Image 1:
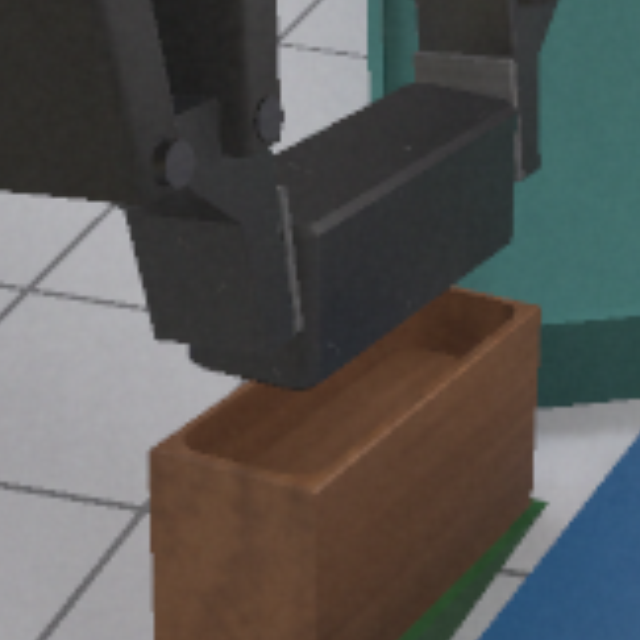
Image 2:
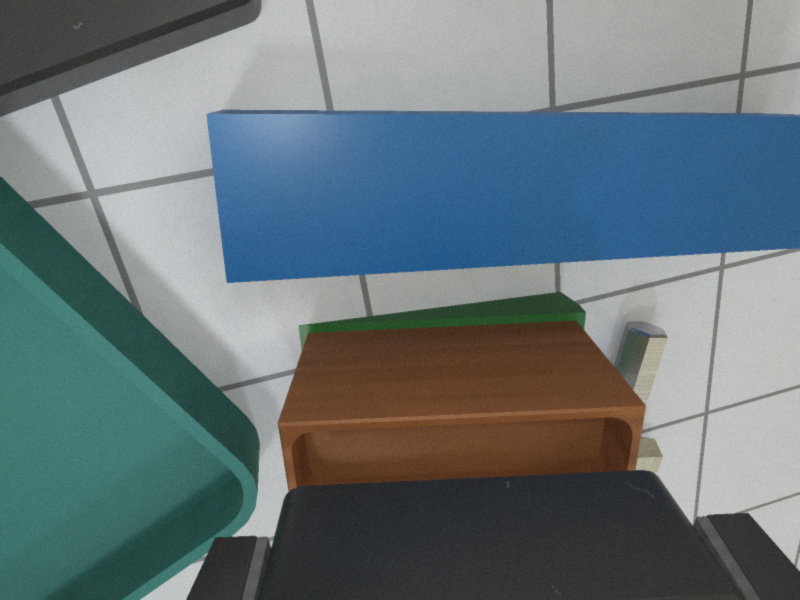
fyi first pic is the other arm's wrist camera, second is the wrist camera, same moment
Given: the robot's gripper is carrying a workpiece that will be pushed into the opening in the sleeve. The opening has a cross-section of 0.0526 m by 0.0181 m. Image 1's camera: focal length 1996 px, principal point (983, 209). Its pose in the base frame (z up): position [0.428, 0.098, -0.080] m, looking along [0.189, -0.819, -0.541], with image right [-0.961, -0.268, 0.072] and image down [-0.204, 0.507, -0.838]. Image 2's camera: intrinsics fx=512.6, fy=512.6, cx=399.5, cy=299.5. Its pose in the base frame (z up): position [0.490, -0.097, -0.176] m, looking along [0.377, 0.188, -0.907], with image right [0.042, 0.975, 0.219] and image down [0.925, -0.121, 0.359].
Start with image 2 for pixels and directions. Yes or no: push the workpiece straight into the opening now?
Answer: Yes. It's lined up and straight, so guide it straight in.
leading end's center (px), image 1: (363, 299)
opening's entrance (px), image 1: (362, 369)
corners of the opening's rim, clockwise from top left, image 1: (168, 444), (405, 278), (525, 306), (310, 481)
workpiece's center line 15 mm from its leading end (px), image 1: (364, 186)
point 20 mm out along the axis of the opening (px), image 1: (364, 222)
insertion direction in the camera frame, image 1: [-0.12, 0.92, 0.37]
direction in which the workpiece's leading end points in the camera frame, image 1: [-0.12, 0.92, 0.37]
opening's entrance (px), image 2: (462, 472)
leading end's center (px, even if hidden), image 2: (471, 519)
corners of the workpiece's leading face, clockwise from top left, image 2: (289, 487), (653, 470), (638, 549), (302, 565)
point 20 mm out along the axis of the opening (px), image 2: (483, 584)
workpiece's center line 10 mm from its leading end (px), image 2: (483, 583)
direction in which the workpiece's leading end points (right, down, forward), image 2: [-0.02, -0.38, 0.93]
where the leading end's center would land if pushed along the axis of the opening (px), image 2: (461, 472)
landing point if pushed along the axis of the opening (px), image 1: (363, 369)

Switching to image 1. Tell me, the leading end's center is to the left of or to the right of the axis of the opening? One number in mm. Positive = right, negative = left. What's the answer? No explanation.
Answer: 0.0
